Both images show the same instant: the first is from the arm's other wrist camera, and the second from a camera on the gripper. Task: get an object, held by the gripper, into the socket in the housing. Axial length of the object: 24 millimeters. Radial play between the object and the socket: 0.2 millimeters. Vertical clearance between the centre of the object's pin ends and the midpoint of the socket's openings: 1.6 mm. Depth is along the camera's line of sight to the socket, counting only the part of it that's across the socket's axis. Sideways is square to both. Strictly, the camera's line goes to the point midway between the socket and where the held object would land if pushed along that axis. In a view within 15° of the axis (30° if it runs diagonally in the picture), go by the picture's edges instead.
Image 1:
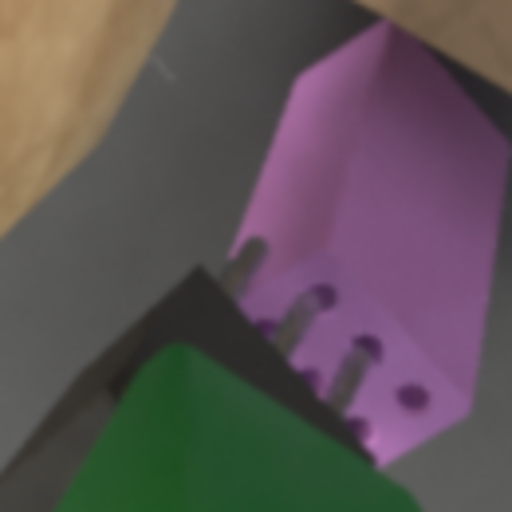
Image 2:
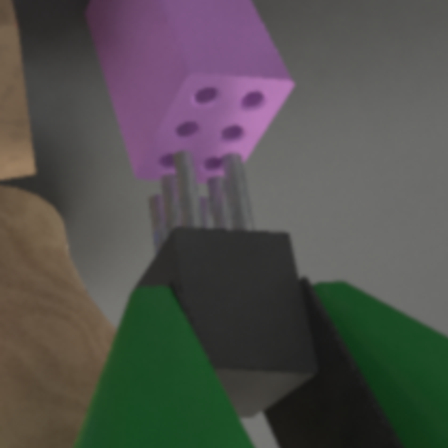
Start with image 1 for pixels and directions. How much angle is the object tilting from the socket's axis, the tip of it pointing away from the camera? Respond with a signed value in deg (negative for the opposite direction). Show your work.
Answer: If it were straight, the object would be seen about 43° from end-on
It's seen about 34° from end-on
Its rear end leans 43 - 34 = 9° towards the camera, so its tip points away from the camera
Final answer: 9
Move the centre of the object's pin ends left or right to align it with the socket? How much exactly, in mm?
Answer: 4.6 mm right
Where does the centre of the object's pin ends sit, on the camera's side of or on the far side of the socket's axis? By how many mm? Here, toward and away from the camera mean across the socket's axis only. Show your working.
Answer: Image 1: tip at x=281, y=327, socket at x=338, y=367
Image 2: tip at x=192, y=178, socket at x=210, y=132
Let g be the gap along the axis, d the offset away from image 1's camera, and s the offset to the right in image 1
s ≈ -4.6 mm
In image 1 it looks -1.5 mm out along the axis: 0.69 g + 0.73 d + 0.02 s = -1.5
In image 2 it looks -3.5 mm across the axis (right is positive): 1.0 d - 0.01 s = -3.5
Solving: g = 1.7 mm, d = -3.5 mm
Final answer: 3.5 mm to the camera's side
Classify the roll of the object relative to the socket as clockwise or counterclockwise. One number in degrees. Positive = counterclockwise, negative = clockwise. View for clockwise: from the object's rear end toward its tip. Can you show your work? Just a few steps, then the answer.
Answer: Across its tip, its midline runs from x=223, y=264 to x=338, y=391
Matched to the socket, that would run from x=231, y=258 to x=330, y=397
So it's rolled about 8° counterclockwise
Final answer: 8
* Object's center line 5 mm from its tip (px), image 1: x=256, y=368
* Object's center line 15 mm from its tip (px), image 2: x=211, y=304
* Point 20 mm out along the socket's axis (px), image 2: x=271, y=286
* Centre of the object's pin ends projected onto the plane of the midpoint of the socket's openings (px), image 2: x=188, y=167
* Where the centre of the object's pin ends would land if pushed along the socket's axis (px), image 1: x=286, y=310
